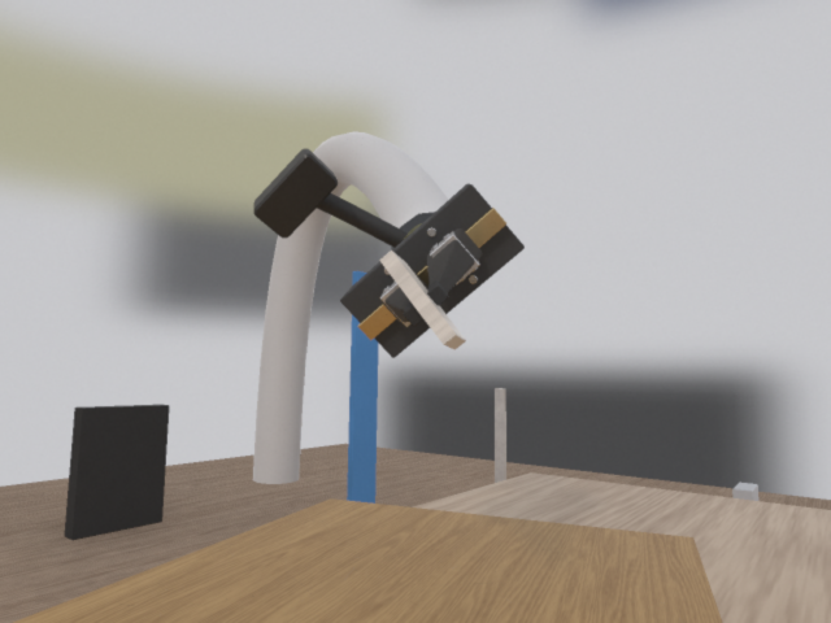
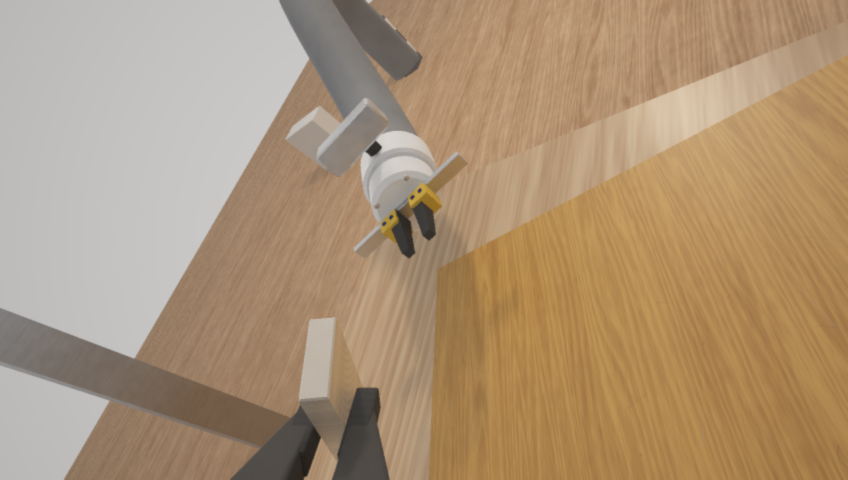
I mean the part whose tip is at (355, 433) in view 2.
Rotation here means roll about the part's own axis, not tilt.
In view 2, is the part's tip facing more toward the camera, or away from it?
Away
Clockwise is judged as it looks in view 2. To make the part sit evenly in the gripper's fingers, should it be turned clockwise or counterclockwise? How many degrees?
5° clockwise
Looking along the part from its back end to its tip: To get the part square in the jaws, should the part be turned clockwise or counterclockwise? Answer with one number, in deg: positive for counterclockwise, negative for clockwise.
-5
